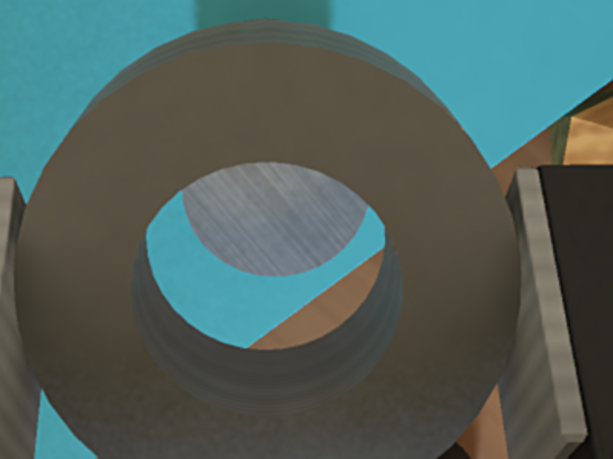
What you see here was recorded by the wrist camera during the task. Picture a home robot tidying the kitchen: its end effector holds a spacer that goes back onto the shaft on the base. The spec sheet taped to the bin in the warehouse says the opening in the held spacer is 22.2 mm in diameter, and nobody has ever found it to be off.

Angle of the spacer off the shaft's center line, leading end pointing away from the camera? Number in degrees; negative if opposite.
2
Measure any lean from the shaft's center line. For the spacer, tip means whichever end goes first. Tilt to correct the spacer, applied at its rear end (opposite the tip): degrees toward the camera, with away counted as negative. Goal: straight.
-2°
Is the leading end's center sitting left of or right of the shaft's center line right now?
Left
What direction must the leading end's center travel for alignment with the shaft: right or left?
Right
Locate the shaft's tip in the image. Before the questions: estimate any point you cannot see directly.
[276, 189]
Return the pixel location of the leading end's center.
[265, 239]
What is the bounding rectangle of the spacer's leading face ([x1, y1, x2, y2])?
[44, 19, 488, 440]
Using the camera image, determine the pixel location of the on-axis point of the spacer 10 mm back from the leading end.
[266, 281]
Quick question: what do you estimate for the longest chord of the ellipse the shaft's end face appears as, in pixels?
188 px
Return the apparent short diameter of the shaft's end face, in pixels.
177 px
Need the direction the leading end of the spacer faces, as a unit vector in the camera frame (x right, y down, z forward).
[0.02, -0.21, 0.98]
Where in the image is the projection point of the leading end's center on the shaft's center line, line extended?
[281, 237]
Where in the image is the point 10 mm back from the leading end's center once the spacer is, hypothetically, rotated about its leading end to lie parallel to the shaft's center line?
[268, 285]
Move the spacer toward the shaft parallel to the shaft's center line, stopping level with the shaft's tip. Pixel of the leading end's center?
[262, 191]
